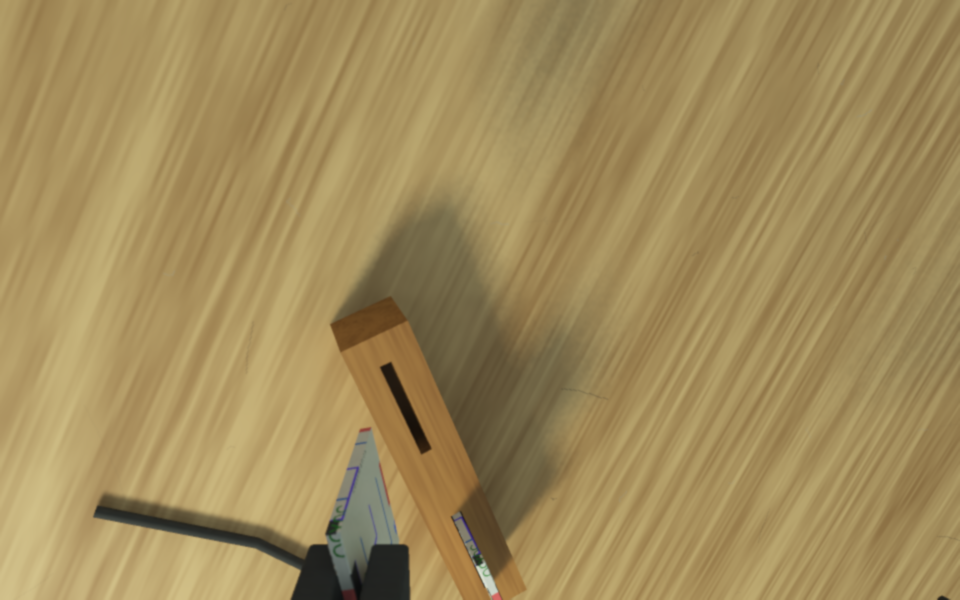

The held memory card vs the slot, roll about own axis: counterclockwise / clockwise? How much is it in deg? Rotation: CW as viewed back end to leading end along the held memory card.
Clockwise, 11 deg
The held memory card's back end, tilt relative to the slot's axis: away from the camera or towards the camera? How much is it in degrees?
Towards, 7 deg
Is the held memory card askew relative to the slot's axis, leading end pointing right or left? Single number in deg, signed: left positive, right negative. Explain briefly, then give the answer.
Leading end at x=380, y=485
30 mm back along its center line: x=354, y=595
If it were straight, that would be at x=417, y=592
The difference has a component of 59.7 px left
At about 7.11 px/mm, that's 59.7 / 7.11 = 8.4 mm
Its back end leans asin(8.4 / 30) = 16° that way, so its leading end points right
So: -16
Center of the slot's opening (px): x=406, y=409
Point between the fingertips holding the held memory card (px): x=361, y=577
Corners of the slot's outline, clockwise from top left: x=379, y=367, x=391, y=361, x=432, y=449, x=421, y=454
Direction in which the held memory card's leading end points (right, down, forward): [0.00, -0.29, 0.96]
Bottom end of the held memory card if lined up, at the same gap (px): x=439, y=474
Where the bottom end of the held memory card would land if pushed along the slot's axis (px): x=356, y=416
